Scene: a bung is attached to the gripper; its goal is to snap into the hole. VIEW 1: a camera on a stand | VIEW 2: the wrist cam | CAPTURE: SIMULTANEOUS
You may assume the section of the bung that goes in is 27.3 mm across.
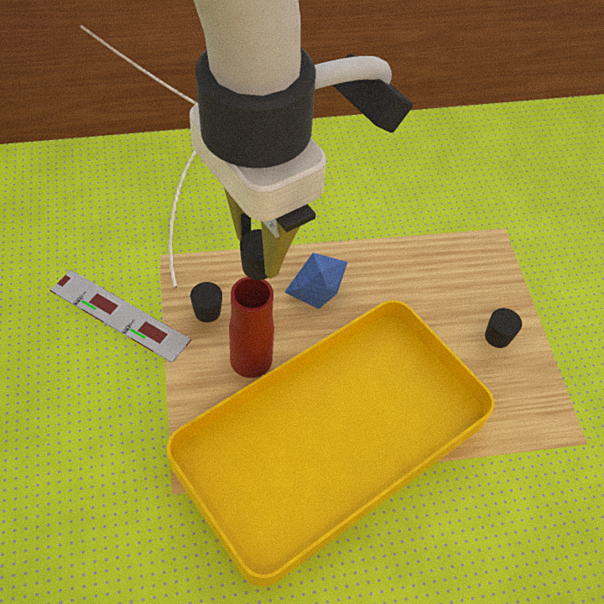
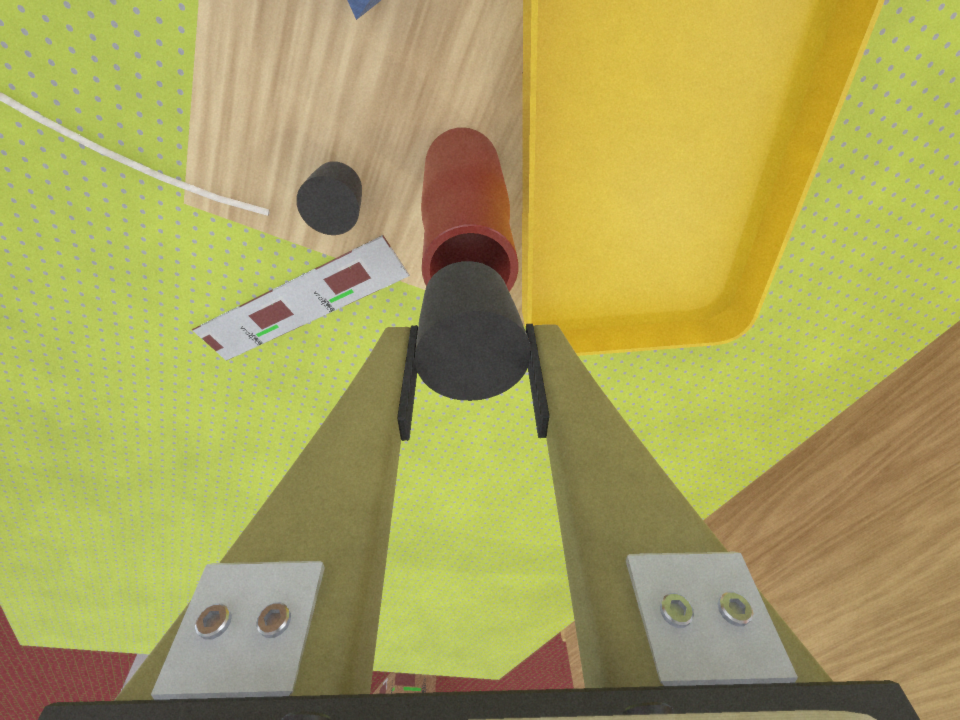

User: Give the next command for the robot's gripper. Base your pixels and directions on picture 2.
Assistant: Tilt the bung's tail end 2° left, pivoting on its leading end. Move the bung 1.9 mm right and 6.7 mm to the far side. Then slide it straight in.
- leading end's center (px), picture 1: (258, 266)
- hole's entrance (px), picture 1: (252, 293)
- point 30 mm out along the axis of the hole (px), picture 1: (252, 270)
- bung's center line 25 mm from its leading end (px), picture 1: (259, 247)
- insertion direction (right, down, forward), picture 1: [-0.06, 0.56, 0.83]
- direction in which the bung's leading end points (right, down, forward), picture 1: [-0.08, 0.53, 0.84]
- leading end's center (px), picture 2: (466, 298)
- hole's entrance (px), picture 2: (470, 270)
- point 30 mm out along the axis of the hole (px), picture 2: (474, 321)
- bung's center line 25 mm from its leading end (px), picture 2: (472, 353)
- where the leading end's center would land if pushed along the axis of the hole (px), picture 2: (463, 253)
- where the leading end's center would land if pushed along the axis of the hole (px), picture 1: (257, 287)
